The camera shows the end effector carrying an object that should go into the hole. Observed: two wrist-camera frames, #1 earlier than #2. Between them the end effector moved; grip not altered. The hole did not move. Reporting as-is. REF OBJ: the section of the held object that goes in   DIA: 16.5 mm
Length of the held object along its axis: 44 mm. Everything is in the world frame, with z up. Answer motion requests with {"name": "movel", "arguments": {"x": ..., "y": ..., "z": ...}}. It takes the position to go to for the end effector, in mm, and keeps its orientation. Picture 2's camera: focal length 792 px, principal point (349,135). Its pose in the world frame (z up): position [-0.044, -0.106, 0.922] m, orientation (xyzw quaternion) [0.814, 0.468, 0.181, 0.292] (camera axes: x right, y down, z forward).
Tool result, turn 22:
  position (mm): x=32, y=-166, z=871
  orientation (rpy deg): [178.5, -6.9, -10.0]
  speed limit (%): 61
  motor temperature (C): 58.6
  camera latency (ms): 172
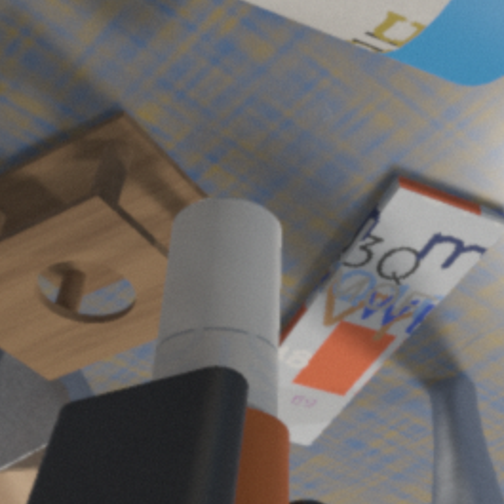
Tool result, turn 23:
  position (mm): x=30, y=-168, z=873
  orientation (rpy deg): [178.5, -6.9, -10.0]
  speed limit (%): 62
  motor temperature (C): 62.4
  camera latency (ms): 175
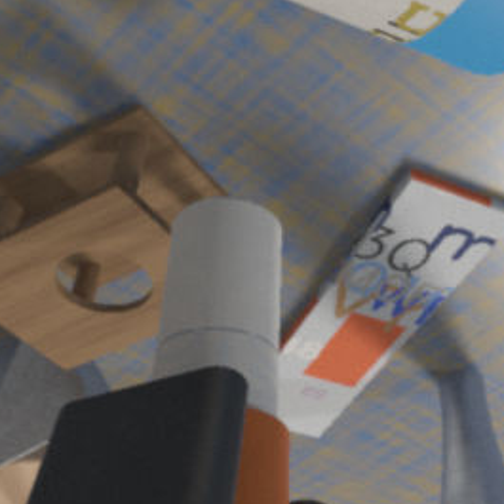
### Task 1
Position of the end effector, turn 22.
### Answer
x=32, y=-166, z=871
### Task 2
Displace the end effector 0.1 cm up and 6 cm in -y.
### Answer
{"name": "movel", "arguments": {"x": 30, "y": -228, "z": 874}}
